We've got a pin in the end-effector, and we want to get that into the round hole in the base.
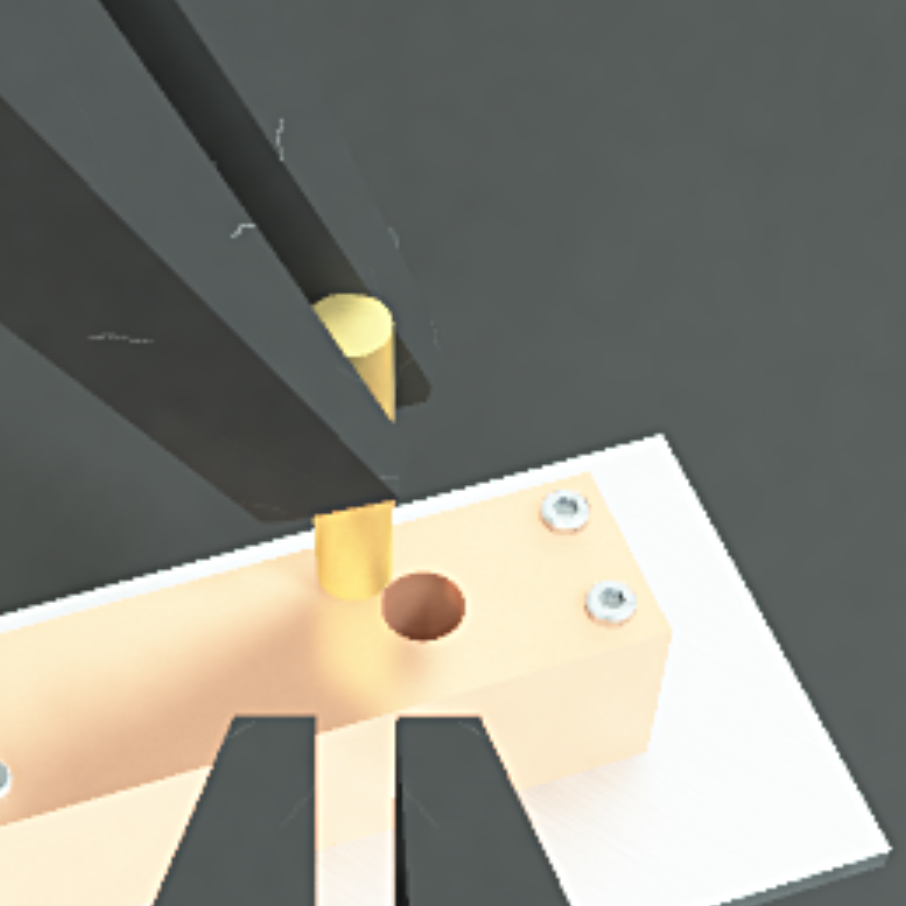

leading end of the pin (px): (354, 570)
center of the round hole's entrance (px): (423, 606)
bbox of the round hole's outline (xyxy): [380, 572, 465, 641]
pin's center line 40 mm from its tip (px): (347, 325)
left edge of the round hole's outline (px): (380, 606)
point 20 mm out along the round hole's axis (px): (425, 497)
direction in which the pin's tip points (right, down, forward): [0.03, 0.56, 0.83]
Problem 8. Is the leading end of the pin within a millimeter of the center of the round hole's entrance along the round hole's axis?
yes
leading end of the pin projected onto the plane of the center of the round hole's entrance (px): (354, 571)
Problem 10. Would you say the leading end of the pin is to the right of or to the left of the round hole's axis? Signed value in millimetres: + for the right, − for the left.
-8.0
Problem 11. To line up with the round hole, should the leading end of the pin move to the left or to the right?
right
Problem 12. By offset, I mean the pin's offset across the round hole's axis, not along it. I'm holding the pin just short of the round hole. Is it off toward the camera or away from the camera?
It's off away from the camera.
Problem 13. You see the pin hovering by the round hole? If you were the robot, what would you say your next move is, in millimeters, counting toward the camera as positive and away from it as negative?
+5.1 mm
